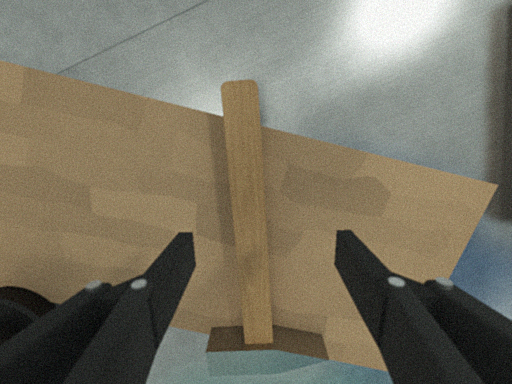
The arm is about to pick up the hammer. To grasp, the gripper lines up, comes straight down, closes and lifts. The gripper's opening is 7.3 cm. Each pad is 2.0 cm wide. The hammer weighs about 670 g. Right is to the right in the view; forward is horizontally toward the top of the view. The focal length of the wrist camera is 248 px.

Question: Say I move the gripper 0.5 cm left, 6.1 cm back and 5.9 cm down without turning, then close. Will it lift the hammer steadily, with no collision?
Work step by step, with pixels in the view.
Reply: Open fingertips: (211, 281) and (301, 280)
Their height above the table: 3.3 cm
Way in: clear.
Between the pads: nothing. They close 1.1 cm short of it.
Answer: No
